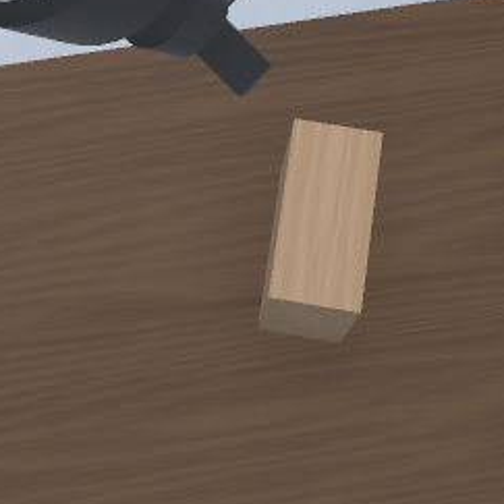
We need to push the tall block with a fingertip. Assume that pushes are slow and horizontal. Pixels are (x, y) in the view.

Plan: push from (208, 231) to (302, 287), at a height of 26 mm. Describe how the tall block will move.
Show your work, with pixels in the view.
In the view, it goes mostly right.
The center of mass is at (317, 234).
The push's line passes below the center of mass.
Pushing right, below the center of mass, turns it counterclockwise.
Answer: It slides, and turns counterclockwise by about 35° (seen from above).
